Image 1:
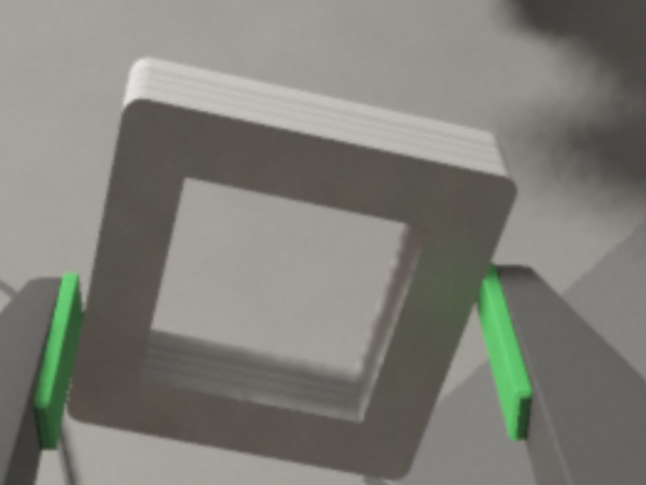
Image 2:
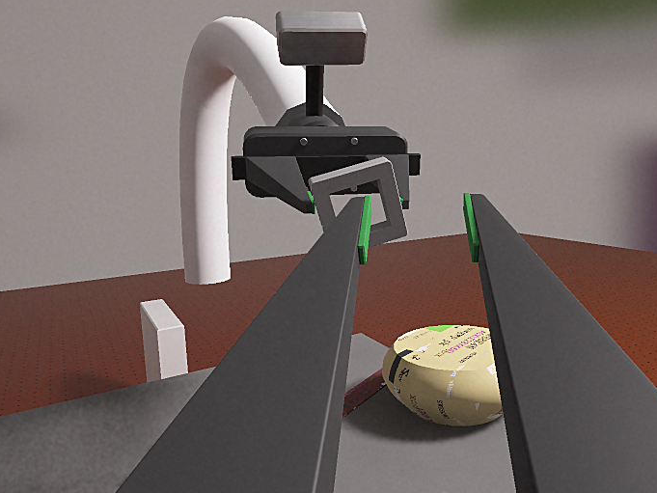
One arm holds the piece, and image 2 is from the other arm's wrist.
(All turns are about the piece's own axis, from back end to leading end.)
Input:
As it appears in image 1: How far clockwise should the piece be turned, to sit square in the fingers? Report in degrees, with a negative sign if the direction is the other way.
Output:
-15
